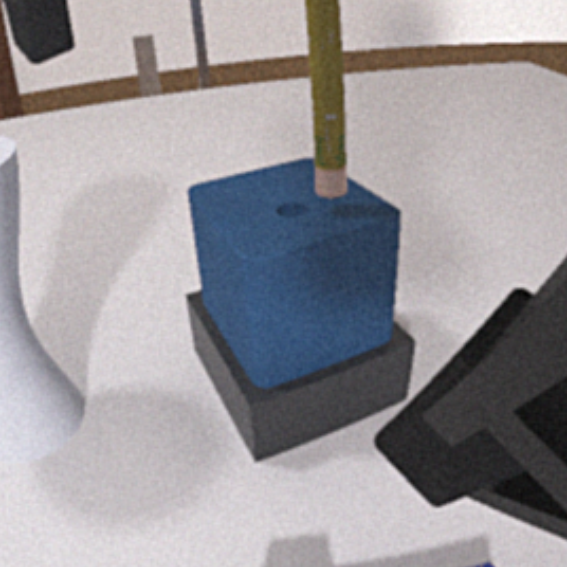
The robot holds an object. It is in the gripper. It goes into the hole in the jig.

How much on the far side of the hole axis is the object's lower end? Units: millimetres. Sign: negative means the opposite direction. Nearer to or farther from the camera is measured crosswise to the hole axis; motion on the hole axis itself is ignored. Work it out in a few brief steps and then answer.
Lower end at x=331, y=192, hole at x=291, y=209
Gap along the axis ≈ 7.8 mm
Pushed straight in, it lands at x=331, y=211
Its miss has a component of 2.8 px closer to the camera
Scale that way ≈ 1.14 px/mm
Offset = 2.8 / 1.14 = 2.5 mm
So: -2.5
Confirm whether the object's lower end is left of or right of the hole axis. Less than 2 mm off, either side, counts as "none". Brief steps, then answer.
Lower end at x=331, y=192, hole at x=291, y=209
Gap along the axis ≈ 7.8 mm
Pushed straight in, it lands at x=331, y=211
Its miss has a component of 39.6 px right
Scale that way ≈ 2.52 px/mm
Offset = 39.6 / 2.52 = 15.7 mm
So: right
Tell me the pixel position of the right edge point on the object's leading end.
x=344, y=192
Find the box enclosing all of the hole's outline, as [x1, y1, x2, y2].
[275, 202, 307, 216]
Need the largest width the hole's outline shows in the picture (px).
32 px
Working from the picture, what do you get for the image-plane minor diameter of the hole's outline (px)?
14 px
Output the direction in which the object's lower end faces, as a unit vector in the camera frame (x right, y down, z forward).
[0.12, 0.90, 0.42]
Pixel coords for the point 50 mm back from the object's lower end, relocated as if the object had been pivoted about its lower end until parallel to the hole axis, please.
x=326, y=64
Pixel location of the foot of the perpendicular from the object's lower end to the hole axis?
x=291, y=191
